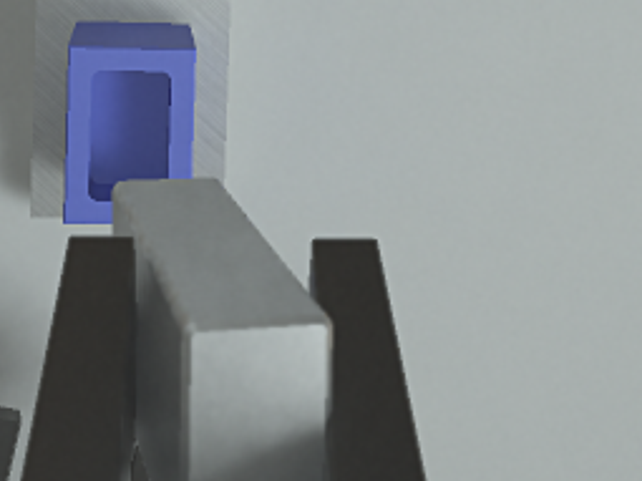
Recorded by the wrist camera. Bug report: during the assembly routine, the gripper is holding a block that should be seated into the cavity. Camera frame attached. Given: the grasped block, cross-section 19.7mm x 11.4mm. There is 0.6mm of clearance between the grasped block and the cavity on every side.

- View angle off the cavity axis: 12 degrees

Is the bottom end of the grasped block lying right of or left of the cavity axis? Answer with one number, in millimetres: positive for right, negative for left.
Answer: 4

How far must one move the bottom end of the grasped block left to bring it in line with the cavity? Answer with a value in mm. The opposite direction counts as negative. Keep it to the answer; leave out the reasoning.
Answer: 4
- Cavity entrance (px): (129, 136)
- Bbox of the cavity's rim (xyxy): [87, 69, 171, 202]

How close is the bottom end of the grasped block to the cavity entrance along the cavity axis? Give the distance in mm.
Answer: Unclear from nearly end-on: about 63 to 86 mm. A side view would settle it.
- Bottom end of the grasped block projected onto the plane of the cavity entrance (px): (156, 123)

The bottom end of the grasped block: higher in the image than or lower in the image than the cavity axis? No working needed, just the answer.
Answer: Higher

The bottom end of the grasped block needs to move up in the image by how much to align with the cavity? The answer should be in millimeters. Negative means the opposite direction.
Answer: -2
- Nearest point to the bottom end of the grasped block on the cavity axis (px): (123, 290)
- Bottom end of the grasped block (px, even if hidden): (165, 271)
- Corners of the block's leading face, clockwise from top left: (117, 185), (214, 181), (212, 354), (115, 361)
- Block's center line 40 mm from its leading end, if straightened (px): (174, 439)

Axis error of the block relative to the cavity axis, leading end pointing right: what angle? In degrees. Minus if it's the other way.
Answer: -8

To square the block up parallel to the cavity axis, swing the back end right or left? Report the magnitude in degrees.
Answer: Left, 8 degrees
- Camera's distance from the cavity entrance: 21.9 cm
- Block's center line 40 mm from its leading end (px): (251, 439)
